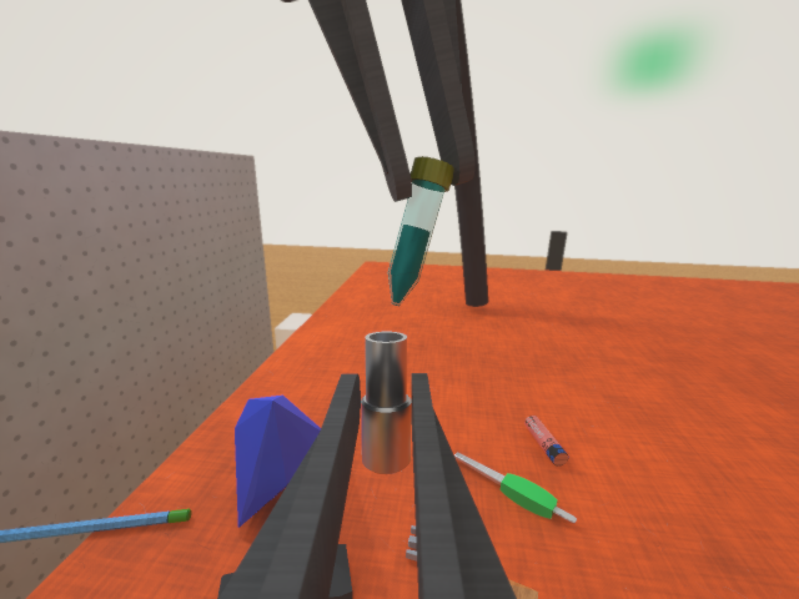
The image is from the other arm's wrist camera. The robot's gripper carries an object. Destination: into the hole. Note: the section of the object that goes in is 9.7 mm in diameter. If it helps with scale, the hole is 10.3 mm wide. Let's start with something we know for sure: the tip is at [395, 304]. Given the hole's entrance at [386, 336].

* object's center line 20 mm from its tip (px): [413, 240]
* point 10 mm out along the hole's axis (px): [386, 304]
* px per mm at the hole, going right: 3.3
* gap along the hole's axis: 9.6 mm
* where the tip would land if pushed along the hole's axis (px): [395, 335]
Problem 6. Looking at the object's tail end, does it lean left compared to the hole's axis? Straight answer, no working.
no
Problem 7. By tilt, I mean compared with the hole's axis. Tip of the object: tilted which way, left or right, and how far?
15° to the left
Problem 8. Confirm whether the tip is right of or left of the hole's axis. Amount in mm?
2.8 mm right
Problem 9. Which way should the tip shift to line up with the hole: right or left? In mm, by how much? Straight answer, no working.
2.8 mm left
